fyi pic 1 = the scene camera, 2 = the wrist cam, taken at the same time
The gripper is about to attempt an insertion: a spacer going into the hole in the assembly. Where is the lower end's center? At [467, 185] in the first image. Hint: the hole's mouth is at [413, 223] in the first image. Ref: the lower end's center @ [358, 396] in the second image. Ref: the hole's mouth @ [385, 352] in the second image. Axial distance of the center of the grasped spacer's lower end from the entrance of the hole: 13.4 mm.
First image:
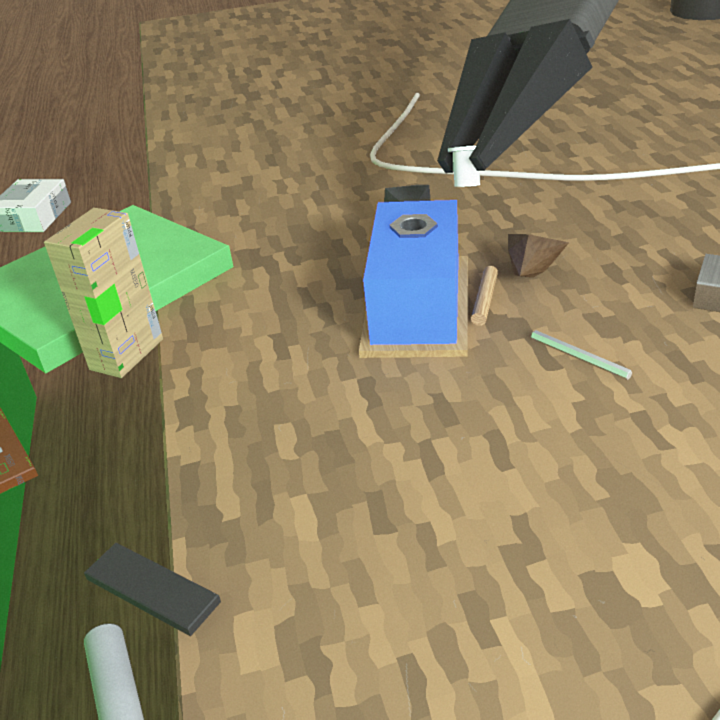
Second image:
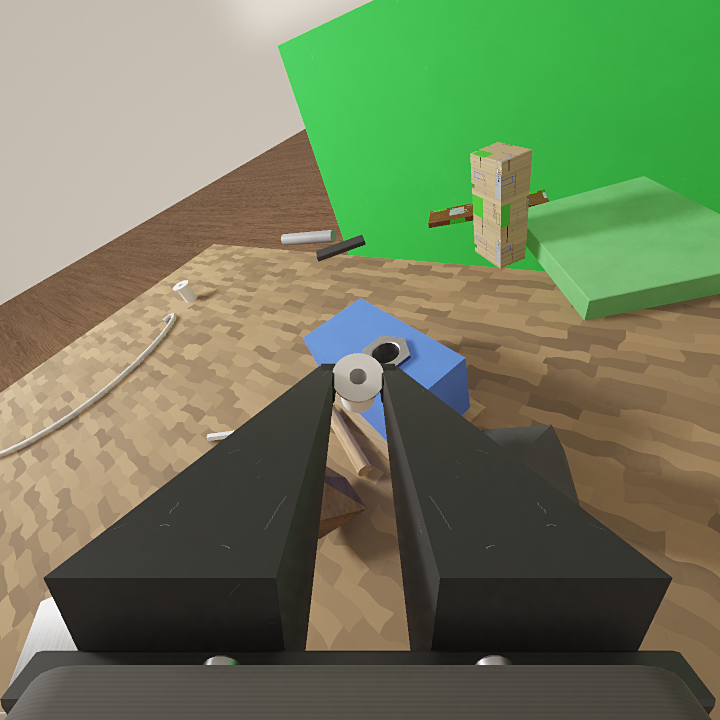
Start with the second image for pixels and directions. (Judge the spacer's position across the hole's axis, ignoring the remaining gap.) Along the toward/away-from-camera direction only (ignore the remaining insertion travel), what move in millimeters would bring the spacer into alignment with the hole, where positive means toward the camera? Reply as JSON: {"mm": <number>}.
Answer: {"mm": -36.5}
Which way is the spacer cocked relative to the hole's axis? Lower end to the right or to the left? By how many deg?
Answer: left, 11 degrees
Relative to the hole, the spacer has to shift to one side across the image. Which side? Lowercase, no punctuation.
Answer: right
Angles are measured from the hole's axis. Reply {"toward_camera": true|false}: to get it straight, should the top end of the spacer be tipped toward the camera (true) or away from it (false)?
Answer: {"toward_camera": false}
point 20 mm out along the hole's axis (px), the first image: [411, 195]
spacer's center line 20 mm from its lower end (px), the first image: [465, 154]
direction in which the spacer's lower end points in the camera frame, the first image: [0.08, 0.97, 0.22]
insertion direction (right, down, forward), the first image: [0.08, 0.80, 0.60]
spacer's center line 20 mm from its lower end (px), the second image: [358, 380]
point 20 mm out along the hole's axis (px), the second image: [377, 327]
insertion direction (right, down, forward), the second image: [0.28, 0.69, 0.67]
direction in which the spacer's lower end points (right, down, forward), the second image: [0.00, 0.47, 0.88]
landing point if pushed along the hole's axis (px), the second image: [365, 412]
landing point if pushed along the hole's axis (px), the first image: [467, 204]
